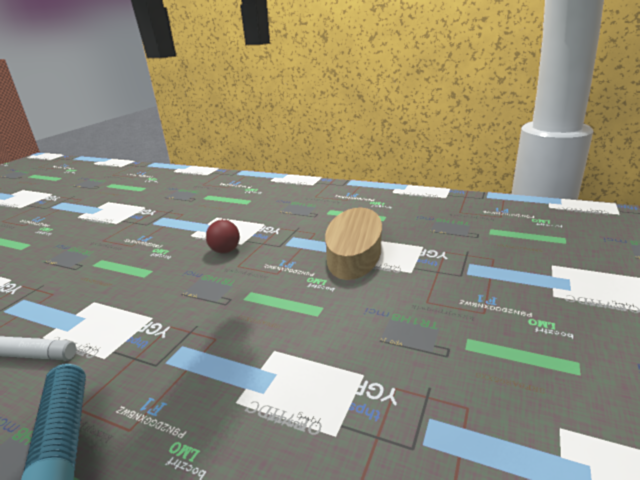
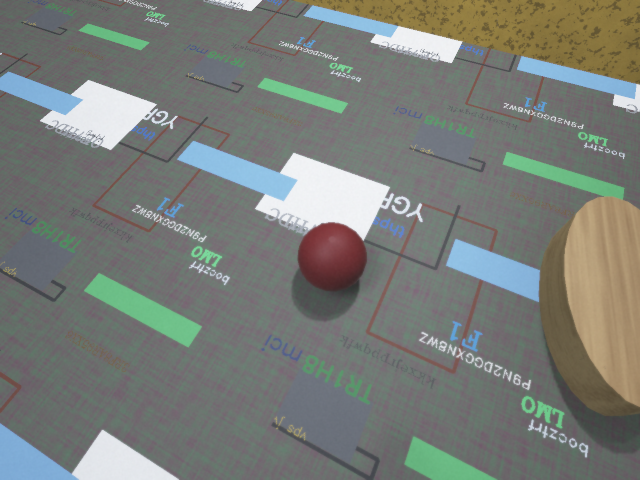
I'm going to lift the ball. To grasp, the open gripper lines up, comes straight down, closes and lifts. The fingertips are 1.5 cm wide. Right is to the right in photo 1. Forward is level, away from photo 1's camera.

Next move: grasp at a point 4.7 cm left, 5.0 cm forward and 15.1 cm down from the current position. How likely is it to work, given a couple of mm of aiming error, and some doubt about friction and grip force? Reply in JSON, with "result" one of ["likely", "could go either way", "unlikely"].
{"result": "unlikely"}
